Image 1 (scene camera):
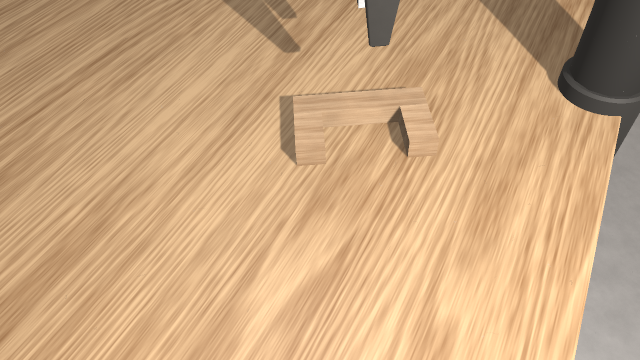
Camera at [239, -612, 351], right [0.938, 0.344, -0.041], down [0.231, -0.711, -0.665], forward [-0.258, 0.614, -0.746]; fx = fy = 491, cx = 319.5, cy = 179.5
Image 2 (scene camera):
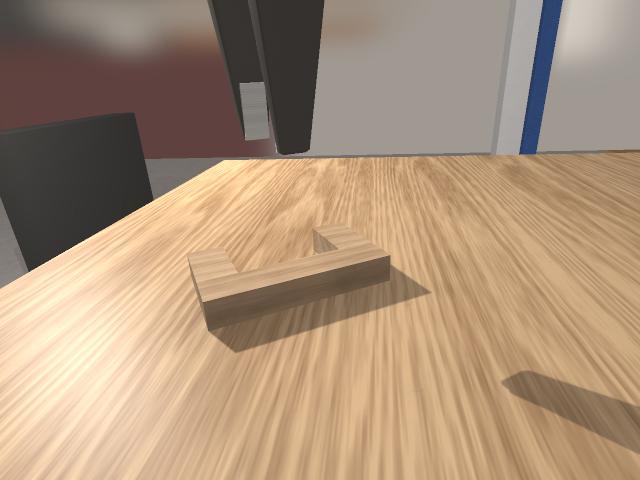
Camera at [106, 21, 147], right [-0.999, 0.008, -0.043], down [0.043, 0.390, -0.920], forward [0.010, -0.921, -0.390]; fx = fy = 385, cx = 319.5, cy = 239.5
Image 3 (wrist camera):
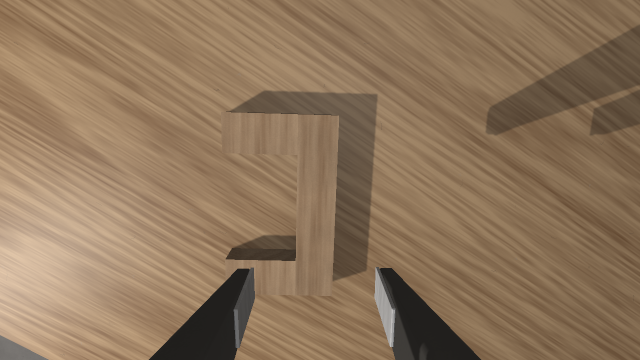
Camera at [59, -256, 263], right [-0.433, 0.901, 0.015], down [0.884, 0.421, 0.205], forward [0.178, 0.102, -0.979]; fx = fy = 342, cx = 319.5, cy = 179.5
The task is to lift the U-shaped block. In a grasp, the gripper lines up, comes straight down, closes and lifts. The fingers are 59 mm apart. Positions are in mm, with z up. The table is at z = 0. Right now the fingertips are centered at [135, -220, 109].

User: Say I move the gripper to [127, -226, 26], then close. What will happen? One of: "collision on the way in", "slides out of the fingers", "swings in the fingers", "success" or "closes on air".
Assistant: closes on air

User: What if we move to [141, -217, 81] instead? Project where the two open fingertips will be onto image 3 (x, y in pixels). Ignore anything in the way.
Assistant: [264, 270] and [367, 269]

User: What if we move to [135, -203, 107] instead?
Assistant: [286, 293] and [404, 293]

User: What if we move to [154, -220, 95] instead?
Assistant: [244, 299] and [354, 299]

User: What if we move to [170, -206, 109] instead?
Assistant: [252, 350] and [367, 349]
